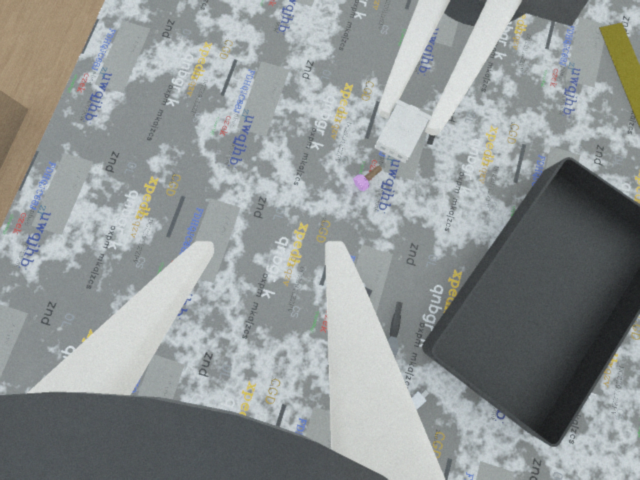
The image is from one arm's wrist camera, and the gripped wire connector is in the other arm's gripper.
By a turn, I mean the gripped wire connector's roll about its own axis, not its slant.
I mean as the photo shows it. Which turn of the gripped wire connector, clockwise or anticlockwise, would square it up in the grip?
Anticlockwise
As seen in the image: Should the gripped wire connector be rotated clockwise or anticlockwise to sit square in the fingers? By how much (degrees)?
Anticlockwise, 10°
